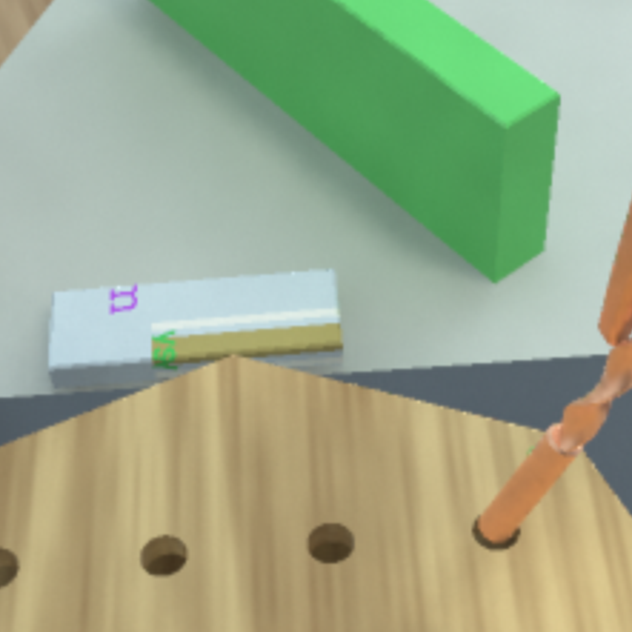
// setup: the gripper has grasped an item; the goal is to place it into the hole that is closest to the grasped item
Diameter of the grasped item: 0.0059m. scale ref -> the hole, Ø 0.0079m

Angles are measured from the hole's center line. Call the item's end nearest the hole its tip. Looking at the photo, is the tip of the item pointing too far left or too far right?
It's pointing too far left.
